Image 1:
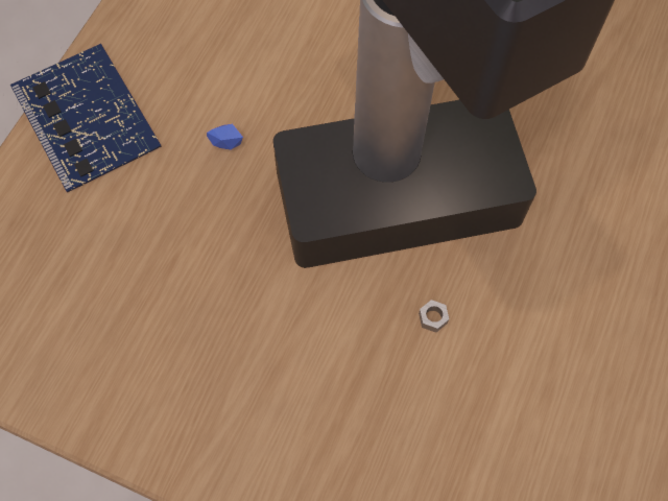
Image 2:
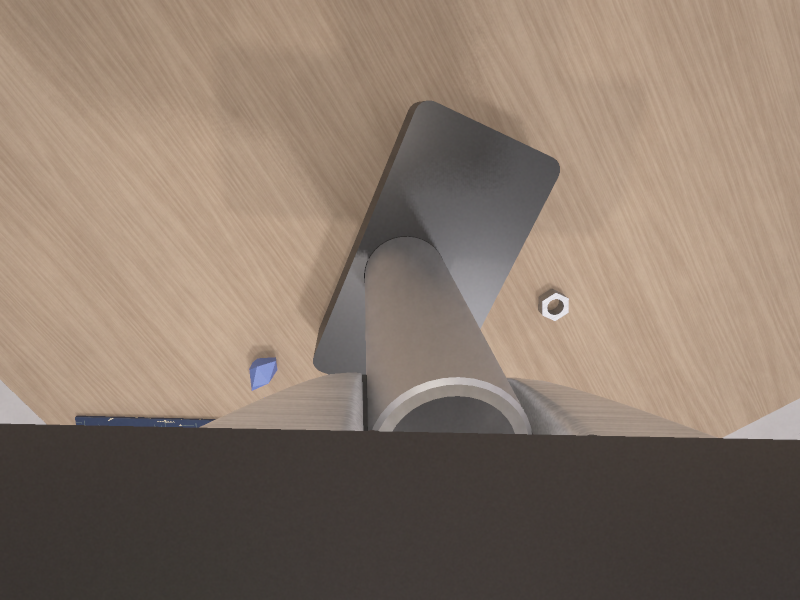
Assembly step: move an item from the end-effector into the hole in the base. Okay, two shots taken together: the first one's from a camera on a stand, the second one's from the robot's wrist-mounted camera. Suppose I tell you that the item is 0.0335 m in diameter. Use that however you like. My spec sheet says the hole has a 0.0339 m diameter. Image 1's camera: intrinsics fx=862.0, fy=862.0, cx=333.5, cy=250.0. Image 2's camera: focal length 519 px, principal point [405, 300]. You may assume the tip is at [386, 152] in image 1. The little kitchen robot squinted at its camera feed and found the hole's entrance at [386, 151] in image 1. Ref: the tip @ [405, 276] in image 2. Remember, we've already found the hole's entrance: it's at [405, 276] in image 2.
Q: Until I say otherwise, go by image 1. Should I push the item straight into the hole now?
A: Yes. It's lined up and straight, so guide it straight in.
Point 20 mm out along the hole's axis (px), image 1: [389, 130]
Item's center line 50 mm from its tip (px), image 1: [393, 94]
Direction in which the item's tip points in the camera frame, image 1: [0.00, 0.40, 0.92]
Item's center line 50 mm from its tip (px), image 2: [417, 323]
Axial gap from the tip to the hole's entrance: 0.02 cm
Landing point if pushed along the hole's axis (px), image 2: [405, 276]
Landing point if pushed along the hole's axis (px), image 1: [386, 152]
